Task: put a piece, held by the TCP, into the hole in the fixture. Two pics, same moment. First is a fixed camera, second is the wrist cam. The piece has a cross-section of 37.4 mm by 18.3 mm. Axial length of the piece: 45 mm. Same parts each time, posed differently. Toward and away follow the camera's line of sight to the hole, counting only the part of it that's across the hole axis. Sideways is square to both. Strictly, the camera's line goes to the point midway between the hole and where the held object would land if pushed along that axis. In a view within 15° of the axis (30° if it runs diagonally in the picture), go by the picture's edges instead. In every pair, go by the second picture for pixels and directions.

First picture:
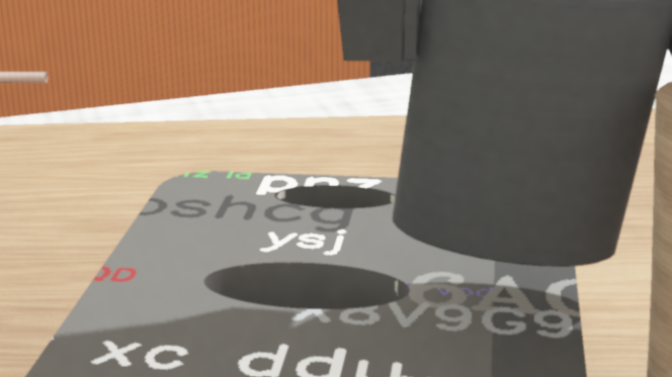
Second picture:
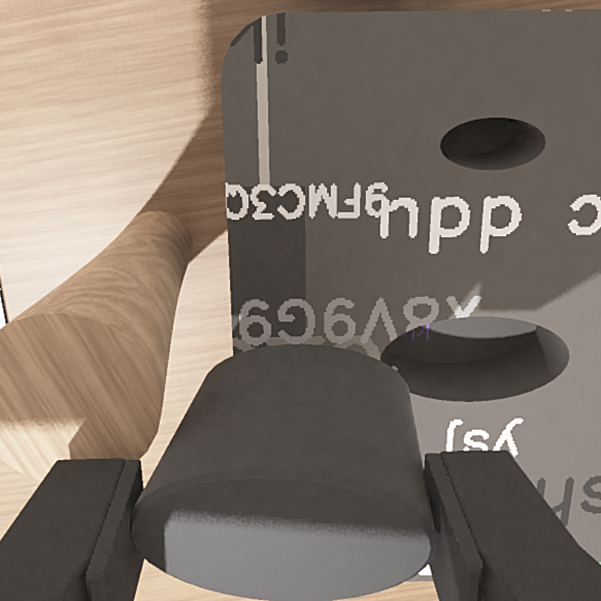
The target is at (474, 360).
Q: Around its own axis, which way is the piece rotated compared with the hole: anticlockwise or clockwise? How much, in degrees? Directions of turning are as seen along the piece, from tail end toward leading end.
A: 0 degrees
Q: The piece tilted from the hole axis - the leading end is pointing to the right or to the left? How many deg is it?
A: Right, 4 degrees
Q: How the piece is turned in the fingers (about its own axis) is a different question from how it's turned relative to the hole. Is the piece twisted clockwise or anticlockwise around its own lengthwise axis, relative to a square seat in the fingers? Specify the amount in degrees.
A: Clockwise, 1 degree
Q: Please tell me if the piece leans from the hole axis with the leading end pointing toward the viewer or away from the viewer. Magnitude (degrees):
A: Away, 6 degrees
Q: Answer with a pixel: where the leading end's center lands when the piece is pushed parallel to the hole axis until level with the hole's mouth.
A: (302, 363)
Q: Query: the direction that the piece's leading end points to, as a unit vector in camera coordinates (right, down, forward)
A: [0.09, -0.26, 0.96]

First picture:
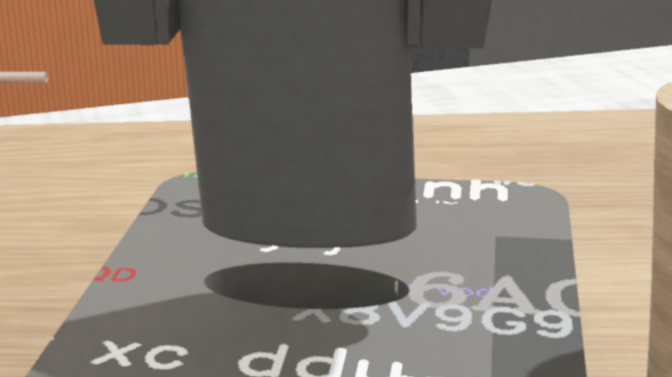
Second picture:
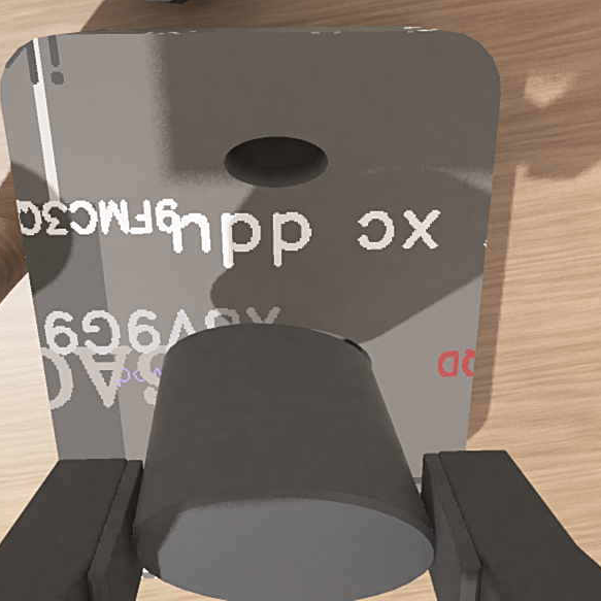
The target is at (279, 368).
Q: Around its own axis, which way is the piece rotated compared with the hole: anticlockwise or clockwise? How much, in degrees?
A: Clockwise, 8 degrees
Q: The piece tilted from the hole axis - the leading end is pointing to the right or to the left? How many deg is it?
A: Left, 3 degrees
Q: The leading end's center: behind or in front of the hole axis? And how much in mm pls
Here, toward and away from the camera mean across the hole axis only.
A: In front, 8.3 mm
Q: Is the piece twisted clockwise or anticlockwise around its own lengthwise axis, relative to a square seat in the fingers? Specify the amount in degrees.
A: Clockwise, 8 degrees
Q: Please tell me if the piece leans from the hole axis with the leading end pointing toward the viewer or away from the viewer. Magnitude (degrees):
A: Toward, 1 degree
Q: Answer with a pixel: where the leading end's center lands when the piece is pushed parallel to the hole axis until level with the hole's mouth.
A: (269, 331)
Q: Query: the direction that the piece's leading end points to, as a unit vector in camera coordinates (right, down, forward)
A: [-0.08, -0.39, 0.92]

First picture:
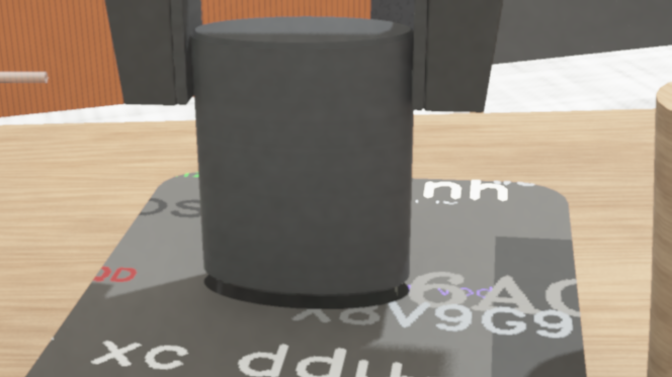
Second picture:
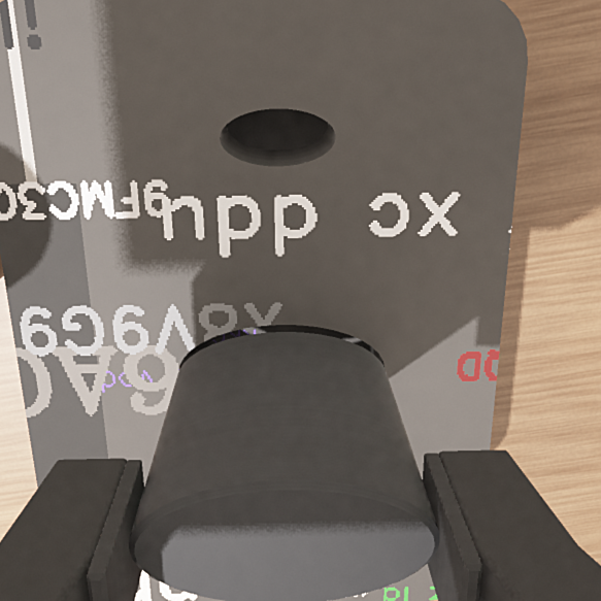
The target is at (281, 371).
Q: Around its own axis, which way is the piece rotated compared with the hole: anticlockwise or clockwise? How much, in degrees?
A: 0 degrees
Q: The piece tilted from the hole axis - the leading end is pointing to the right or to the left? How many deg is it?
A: 0 degrees
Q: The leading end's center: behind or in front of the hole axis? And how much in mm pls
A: 0.0 mm
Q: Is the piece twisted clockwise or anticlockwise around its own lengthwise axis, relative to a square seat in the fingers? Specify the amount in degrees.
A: 0 degrees
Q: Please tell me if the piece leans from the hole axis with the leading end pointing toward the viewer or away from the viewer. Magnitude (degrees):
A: 0 degrees
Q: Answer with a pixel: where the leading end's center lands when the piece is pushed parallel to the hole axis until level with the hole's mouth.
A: (281, 371)
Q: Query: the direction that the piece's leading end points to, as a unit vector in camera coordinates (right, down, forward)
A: [-0.02, -0.34, 0.94]
